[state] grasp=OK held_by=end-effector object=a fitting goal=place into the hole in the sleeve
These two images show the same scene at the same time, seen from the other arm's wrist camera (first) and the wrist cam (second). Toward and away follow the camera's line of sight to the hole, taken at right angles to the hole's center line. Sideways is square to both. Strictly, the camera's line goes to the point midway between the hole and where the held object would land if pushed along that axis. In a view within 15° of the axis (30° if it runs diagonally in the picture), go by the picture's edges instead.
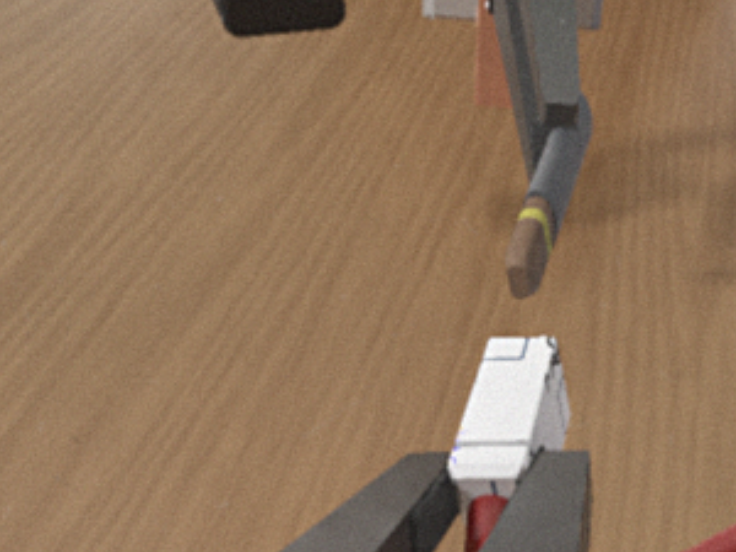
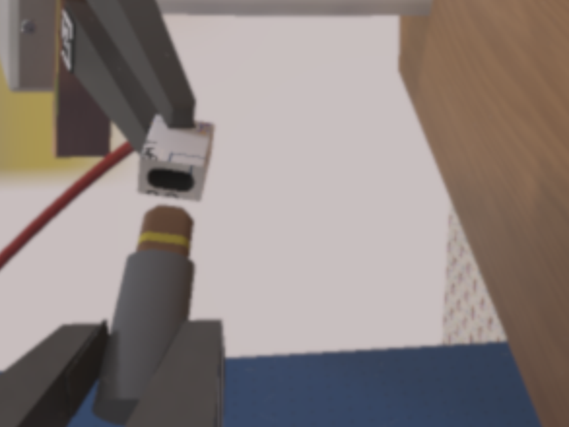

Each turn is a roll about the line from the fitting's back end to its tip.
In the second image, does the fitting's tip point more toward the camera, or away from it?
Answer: away

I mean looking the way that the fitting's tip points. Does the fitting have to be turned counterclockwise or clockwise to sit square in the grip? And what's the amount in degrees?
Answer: 14 deg counterclockwise

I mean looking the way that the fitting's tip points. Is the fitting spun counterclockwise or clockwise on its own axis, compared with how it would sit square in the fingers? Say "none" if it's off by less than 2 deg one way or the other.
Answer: clockwise
